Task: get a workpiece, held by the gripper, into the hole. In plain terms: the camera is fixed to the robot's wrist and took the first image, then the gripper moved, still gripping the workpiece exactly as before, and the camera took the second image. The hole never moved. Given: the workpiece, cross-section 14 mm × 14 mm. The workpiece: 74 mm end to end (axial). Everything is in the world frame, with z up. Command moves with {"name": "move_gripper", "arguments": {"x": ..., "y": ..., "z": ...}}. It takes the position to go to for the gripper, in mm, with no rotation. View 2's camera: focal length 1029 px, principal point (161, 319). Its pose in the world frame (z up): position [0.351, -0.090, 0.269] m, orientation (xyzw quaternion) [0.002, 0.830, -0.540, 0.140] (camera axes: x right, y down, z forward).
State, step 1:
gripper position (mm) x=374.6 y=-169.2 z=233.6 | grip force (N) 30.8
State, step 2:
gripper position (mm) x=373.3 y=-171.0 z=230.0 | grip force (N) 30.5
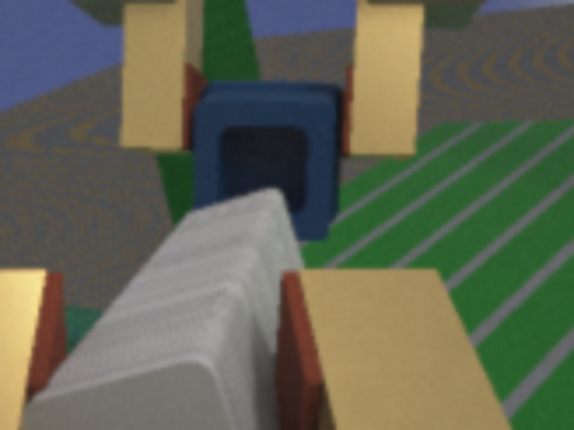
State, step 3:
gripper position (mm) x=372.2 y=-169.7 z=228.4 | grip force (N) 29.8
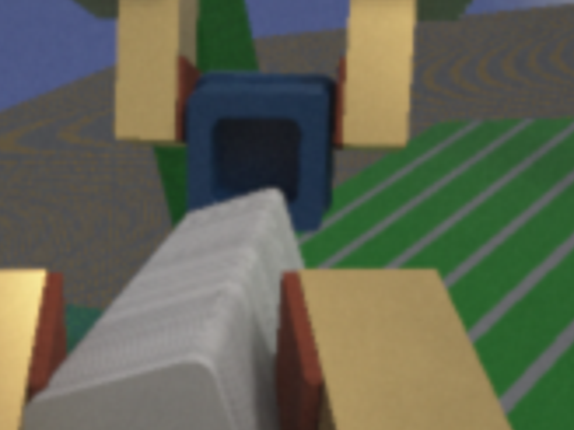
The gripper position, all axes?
x=372.2 y=-169.7 z=228.4

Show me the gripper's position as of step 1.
x=374.6 y=-169.2 z=233.6

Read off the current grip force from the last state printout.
29.8 N
